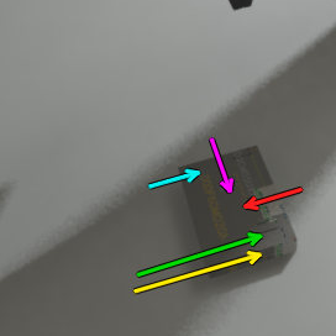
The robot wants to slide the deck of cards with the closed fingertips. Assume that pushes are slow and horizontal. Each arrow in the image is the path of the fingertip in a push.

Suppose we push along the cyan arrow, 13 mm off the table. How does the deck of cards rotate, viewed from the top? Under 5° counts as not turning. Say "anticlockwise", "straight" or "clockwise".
clockwise
